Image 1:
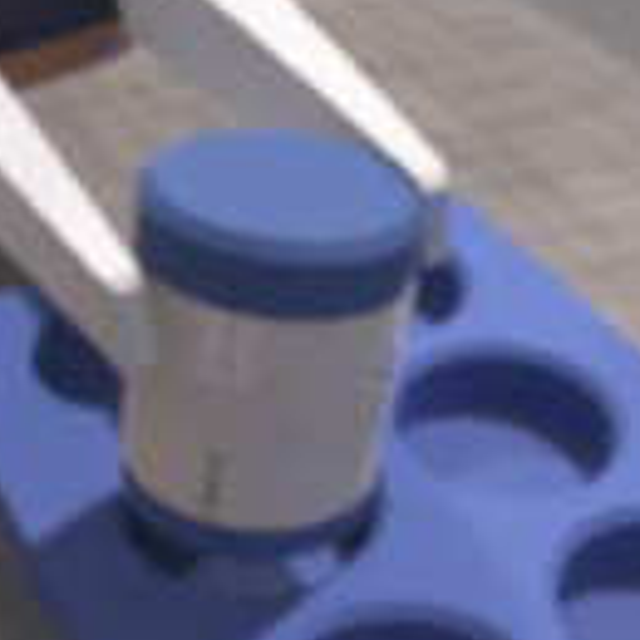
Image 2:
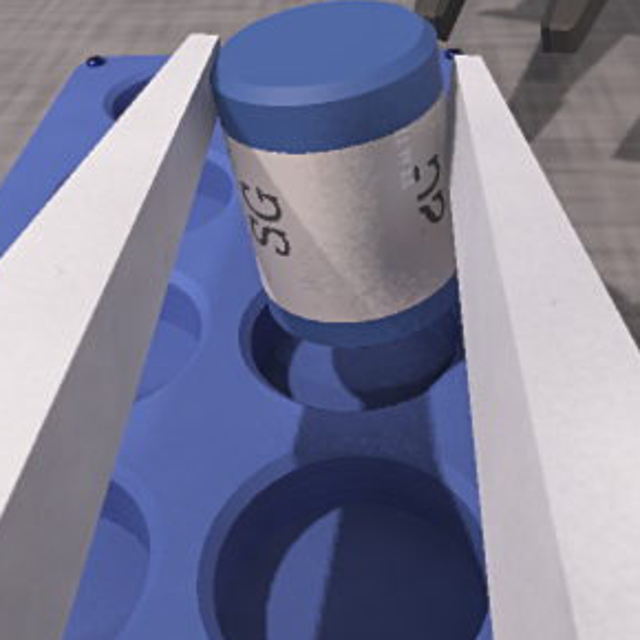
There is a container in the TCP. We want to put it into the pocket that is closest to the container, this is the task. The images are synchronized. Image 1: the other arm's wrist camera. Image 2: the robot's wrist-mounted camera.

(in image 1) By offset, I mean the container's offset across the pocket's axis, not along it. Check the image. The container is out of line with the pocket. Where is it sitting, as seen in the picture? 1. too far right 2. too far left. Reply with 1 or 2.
2
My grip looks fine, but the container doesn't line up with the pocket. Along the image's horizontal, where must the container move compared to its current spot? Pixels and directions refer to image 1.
To the right of it.
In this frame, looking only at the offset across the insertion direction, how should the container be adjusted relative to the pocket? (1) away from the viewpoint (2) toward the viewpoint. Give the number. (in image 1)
1
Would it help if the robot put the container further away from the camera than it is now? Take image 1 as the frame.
Yes
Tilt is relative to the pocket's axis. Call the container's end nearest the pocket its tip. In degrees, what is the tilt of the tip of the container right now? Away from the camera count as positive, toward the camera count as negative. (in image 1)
-3°
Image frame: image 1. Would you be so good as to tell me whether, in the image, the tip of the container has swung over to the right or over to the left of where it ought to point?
It has swung 7° over to the left.
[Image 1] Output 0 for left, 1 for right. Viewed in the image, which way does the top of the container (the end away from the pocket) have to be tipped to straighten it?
0
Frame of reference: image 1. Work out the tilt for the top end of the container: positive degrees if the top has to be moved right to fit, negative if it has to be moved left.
-7°
